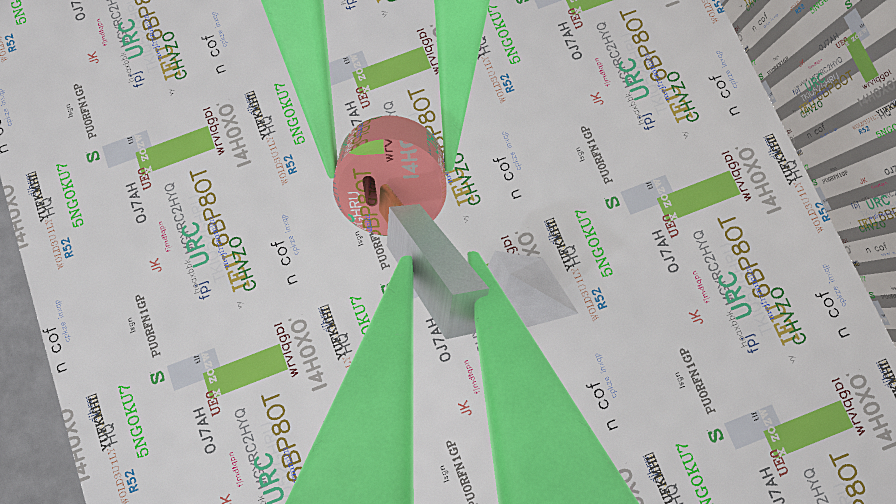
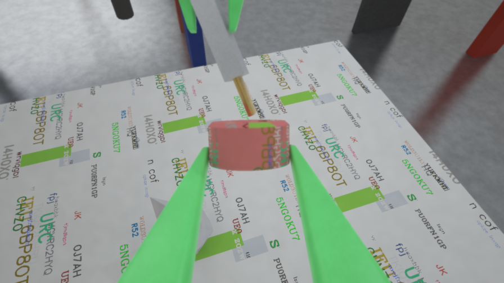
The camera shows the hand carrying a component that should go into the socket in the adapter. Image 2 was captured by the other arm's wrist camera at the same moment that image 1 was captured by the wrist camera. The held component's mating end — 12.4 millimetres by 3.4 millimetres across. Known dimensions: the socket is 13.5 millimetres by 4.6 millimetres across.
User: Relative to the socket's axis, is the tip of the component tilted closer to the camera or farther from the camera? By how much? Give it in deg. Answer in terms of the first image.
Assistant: farther, 8°
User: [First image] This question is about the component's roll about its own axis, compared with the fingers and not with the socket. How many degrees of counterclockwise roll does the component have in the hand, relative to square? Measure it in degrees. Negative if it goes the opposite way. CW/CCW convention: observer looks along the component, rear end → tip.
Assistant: -10
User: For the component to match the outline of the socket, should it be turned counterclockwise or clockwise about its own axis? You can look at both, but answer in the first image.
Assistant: counterclockwise
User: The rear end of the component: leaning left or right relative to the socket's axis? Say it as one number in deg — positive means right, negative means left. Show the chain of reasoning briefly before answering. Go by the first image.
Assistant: Tip at (383, 198)
50 mm back along its center line: (436, 271)
If it were straight, that would be at (376, 289)
The difference has a component of 57.9 px right
At about 3.35 px/mm, that's 57.9 / 3.35 = 17.3 mm
Its rear end leans asin(17.3 / 50) = 20° that way, so its tip points left
Final answer: 20
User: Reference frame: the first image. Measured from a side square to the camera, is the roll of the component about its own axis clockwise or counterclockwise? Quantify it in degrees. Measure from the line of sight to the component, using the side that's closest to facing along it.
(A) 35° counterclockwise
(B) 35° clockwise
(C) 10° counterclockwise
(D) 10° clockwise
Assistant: B
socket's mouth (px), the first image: (370, 191)
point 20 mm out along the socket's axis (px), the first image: (366, 222)
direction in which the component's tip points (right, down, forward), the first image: [-0.41, -0.52, 0.75]
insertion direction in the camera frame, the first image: [-0.05, -0.62, 0.78]
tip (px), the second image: (252, 114)
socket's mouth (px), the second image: (262, 121)
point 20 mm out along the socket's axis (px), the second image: (261, 82)
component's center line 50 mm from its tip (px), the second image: (214, 23)
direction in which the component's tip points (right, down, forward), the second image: [0.38, 0.91, 0.16]
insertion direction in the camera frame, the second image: [0.02, 0.99, 0.12]
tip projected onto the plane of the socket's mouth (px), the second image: (252, 121)
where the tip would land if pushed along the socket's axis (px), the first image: (384, 193)
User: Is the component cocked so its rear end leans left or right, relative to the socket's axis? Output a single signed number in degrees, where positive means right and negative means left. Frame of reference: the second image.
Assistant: -21
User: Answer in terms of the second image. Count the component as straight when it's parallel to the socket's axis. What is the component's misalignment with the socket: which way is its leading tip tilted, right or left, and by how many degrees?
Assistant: Right, 21 degrees
